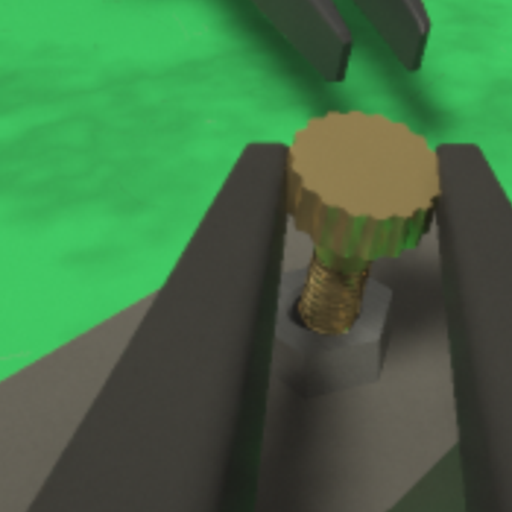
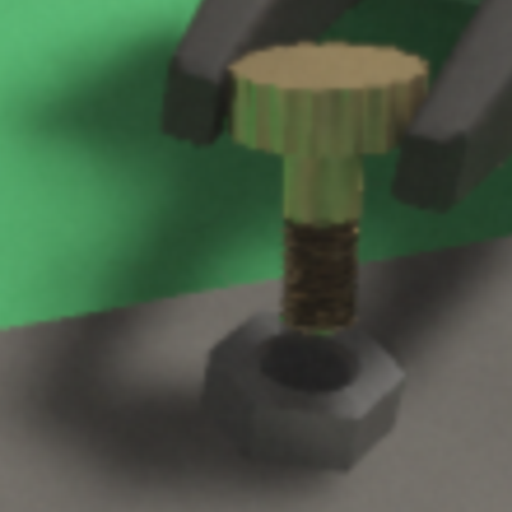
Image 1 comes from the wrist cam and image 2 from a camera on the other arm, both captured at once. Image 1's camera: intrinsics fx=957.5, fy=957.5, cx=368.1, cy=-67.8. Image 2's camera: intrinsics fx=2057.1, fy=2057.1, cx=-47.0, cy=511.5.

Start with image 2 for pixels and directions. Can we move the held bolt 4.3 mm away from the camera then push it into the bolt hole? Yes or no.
No. That move goes the wrong way. Tilt the held bolt's top 9 degrees right and 12 degrees toward the camera, pivoting on its tip. Move the held bolt 4.3 mm toward the camera. Then slide it straight in.
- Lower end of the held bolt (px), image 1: [327, 312]
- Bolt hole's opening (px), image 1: [324, 305]
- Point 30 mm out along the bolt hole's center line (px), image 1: [322, 110]
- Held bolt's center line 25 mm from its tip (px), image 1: [365, 170]
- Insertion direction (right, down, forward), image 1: [-0.01, 0.96, 0.29]
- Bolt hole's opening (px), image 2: [307, 362]
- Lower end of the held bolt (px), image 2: [317, 321]
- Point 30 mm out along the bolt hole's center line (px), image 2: [361, 96]
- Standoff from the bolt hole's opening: 2.2 mm
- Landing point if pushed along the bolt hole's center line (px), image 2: [314, 339]
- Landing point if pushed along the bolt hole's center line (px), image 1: [328, 326]
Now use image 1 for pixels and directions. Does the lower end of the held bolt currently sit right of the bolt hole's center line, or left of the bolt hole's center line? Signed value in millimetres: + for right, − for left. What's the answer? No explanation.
0.5
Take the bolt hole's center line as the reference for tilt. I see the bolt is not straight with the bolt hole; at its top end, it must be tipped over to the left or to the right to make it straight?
It must be tipped to the left.
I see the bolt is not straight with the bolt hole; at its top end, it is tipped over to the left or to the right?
It is tipped to the right.
